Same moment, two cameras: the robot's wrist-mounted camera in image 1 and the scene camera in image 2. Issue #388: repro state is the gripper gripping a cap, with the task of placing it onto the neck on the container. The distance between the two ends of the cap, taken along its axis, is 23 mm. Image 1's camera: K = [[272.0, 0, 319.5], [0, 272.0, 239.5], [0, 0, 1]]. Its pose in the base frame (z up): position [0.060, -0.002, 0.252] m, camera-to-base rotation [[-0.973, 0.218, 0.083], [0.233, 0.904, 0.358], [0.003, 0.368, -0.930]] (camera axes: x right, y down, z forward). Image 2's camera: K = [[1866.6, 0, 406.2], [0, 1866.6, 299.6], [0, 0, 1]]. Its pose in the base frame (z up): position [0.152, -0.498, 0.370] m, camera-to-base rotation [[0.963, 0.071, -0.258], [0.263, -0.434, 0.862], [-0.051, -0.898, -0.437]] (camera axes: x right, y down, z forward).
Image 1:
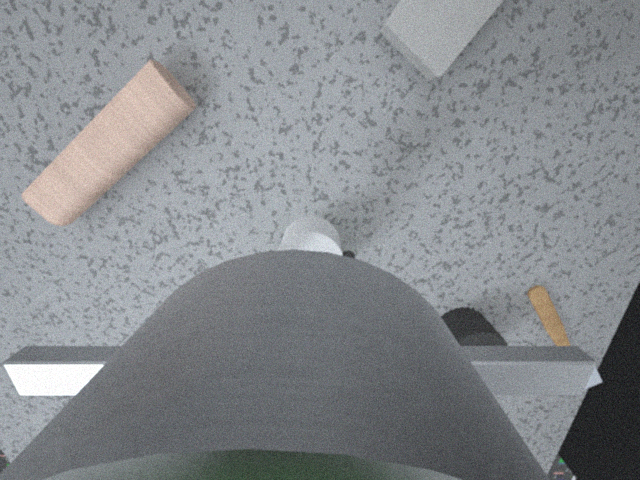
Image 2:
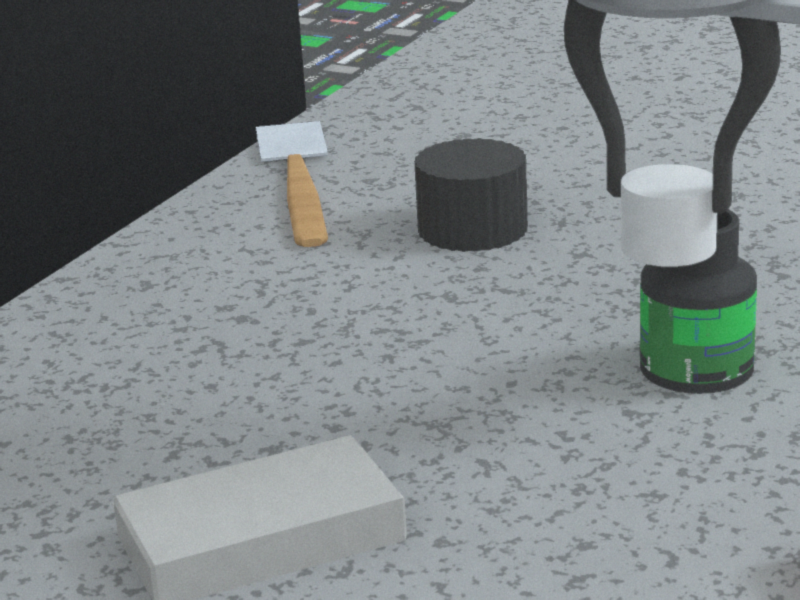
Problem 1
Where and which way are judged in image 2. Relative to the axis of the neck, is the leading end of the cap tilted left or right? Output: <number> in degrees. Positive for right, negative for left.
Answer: -0.2
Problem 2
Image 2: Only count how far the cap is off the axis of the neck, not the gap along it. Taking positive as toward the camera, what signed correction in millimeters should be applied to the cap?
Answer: -26 mm
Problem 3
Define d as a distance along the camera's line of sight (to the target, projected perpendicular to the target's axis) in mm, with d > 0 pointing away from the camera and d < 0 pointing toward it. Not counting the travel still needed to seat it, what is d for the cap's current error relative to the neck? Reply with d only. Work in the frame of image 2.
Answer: -26
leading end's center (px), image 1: [311, 243]
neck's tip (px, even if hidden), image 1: [311, 287]
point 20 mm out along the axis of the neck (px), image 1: [310, 308]
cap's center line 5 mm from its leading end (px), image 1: [311, 246]
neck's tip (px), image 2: [699, 218]
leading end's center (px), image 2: [668, 247]
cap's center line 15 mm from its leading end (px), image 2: [668, 204]
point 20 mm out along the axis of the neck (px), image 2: [700, 162]
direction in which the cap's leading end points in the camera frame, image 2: [0.04, 0.91, 0.42]
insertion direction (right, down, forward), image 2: [0.05, 0.90, 0.44]
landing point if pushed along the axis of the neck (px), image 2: [668, 250]
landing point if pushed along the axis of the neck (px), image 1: [311, 242]
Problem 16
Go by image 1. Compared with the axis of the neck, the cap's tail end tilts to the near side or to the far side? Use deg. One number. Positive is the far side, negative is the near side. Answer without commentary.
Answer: 1.3
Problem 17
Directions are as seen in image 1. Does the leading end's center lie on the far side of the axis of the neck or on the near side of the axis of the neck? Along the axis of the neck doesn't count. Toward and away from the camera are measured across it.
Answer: near side
